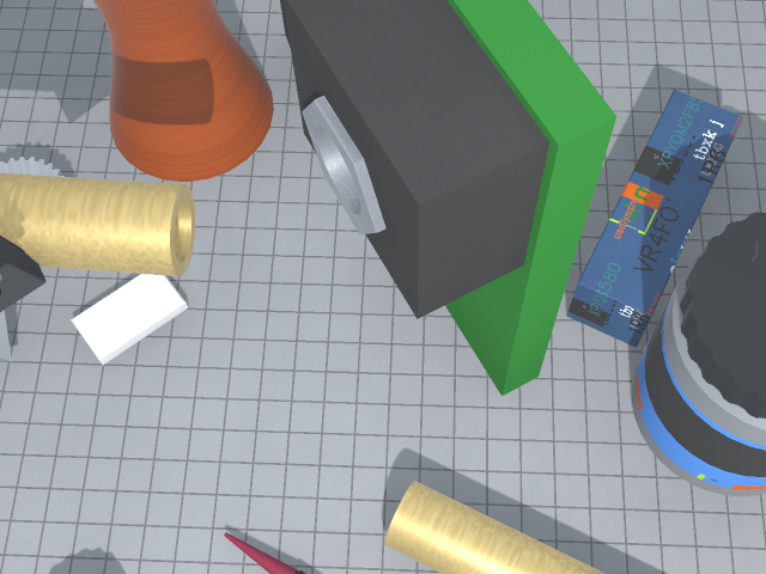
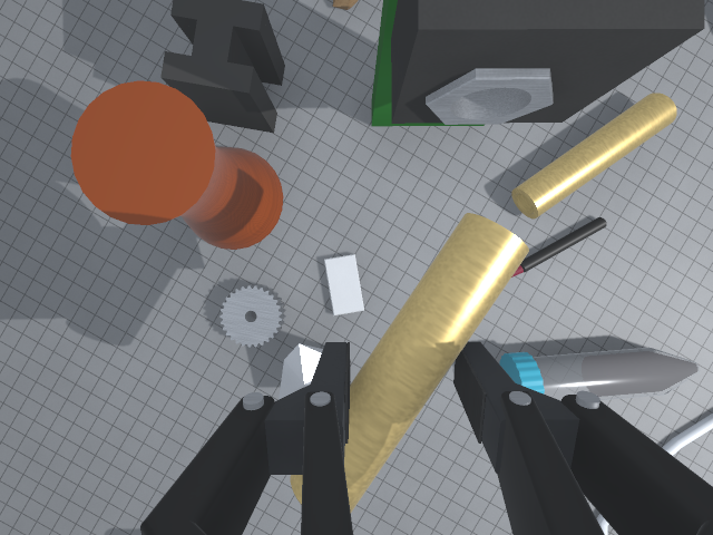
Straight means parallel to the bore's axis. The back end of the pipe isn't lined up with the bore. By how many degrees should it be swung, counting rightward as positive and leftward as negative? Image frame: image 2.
+32°
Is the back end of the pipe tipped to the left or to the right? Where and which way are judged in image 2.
left
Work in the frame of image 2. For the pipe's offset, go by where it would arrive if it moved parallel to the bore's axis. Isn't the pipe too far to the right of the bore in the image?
Yes
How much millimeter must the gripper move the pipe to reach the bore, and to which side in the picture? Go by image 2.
2 mm to the left
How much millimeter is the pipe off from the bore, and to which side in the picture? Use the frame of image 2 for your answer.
2 mm to the right
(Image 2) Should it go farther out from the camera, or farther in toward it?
Farther out from the camera, 5 mm.
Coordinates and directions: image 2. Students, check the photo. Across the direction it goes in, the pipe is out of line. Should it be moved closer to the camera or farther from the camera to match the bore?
Farther
